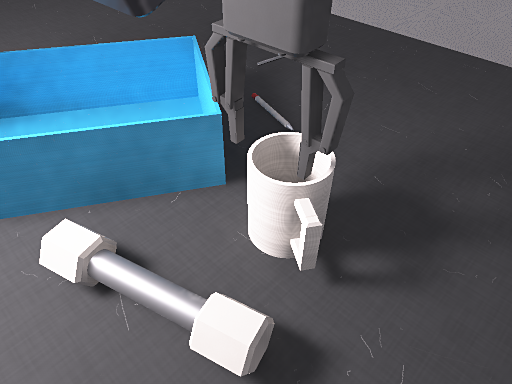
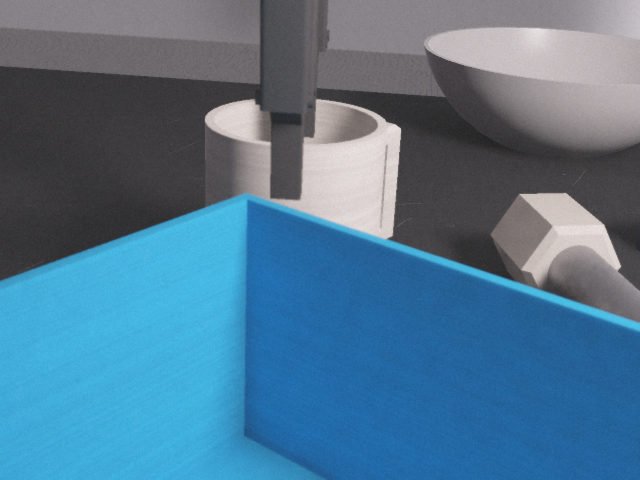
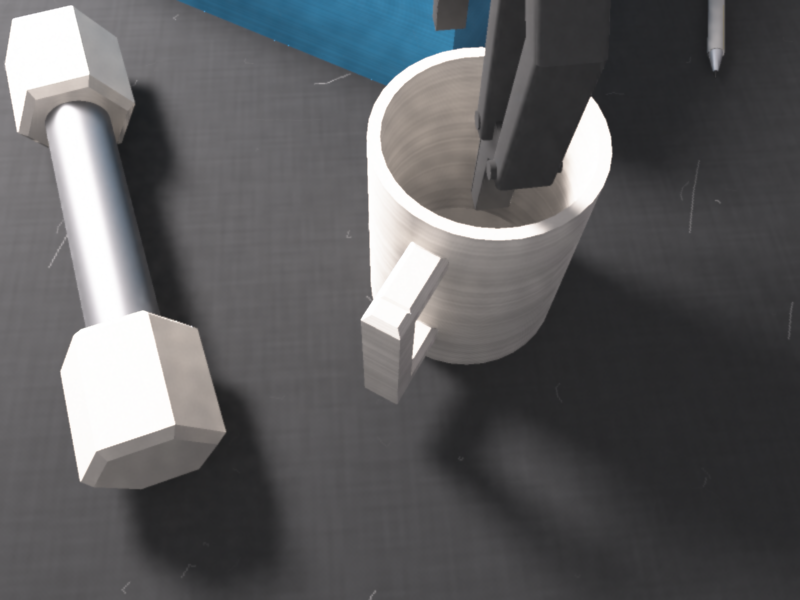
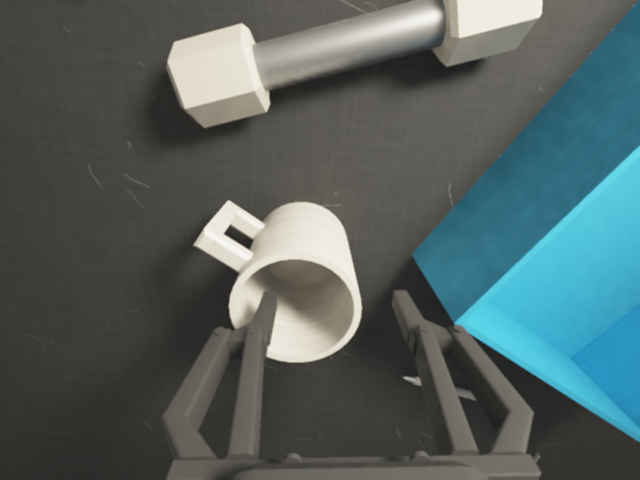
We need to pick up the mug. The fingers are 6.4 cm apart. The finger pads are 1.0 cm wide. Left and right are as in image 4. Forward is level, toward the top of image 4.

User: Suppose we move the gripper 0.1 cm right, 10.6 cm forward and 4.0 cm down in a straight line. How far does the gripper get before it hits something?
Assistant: About 1.6 cm
